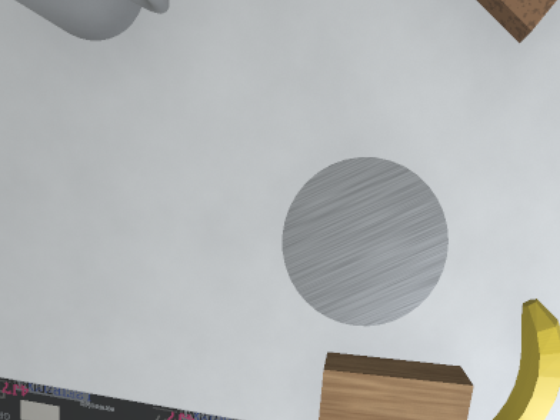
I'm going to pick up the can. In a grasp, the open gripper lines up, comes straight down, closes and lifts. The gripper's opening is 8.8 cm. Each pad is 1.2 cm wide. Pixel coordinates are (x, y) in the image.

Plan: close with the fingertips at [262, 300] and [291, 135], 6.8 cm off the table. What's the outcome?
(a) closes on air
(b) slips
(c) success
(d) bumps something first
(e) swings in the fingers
a
